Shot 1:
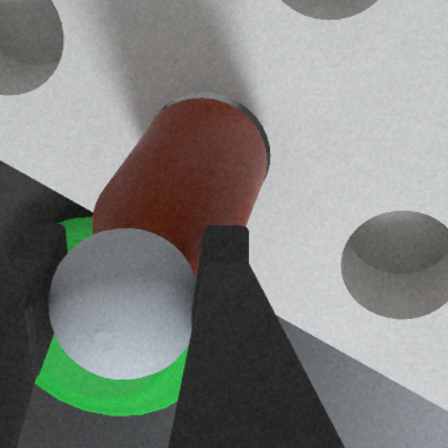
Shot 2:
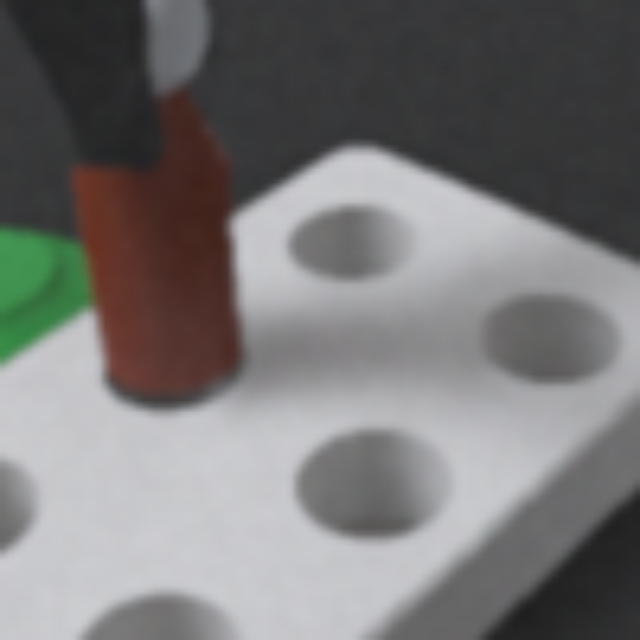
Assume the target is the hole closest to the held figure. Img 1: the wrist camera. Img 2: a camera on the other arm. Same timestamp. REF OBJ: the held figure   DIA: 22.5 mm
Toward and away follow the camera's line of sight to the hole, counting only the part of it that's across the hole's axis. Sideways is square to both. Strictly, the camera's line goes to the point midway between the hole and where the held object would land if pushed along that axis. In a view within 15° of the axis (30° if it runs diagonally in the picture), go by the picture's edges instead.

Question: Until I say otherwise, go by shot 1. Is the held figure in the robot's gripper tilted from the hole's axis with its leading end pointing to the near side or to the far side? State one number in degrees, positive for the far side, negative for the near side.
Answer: 0

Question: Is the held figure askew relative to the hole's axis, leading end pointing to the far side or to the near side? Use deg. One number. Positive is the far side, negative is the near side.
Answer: 0

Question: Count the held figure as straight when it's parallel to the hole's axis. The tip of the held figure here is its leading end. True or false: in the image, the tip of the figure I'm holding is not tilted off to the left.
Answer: True

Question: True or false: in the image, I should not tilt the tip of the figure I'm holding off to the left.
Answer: False
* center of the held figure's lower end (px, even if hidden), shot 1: (205, 157)
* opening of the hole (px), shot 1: (207, 153)
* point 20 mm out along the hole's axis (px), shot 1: (189, 197)
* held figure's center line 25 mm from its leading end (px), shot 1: (174, 213)
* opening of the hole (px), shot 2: (174, 363)
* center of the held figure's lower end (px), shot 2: (173, 351)
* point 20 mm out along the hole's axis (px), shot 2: (157, 260)
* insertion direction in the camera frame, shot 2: [0.06, 0.73, 0.68]
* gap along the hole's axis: 2.5 mm
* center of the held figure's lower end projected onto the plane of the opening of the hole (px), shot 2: (175, 364)
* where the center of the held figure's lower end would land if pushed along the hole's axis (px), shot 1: (207, 152)
